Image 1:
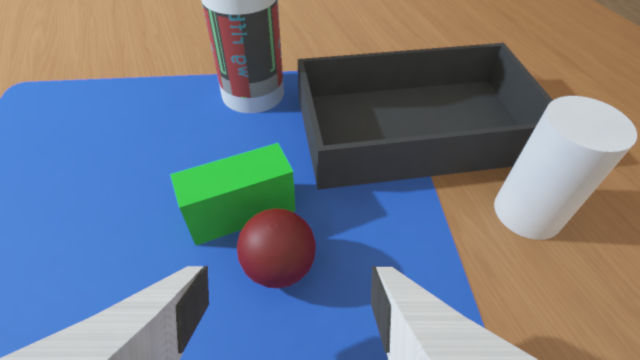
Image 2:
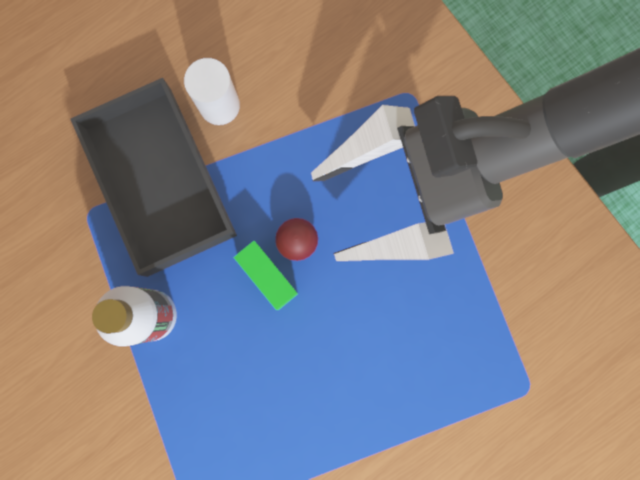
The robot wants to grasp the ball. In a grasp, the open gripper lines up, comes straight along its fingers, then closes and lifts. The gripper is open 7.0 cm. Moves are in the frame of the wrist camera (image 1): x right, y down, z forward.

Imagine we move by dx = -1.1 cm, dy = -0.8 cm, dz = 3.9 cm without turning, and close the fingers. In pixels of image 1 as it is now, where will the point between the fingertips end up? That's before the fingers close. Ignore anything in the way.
(275, 250)

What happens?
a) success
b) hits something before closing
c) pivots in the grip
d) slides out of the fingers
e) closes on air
a

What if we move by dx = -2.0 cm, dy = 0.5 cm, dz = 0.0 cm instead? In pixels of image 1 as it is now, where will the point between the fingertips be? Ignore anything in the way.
(244, 297)

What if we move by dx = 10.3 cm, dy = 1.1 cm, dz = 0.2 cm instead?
(527, 308)

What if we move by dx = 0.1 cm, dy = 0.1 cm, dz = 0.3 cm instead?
(293, 286)

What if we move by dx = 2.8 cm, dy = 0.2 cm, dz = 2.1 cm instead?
(351, 277)

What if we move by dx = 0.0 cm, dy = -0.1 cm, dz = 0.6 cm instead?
(291, 280)

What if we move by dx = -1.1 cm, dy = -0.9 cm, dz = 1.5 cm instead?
(269, 257)
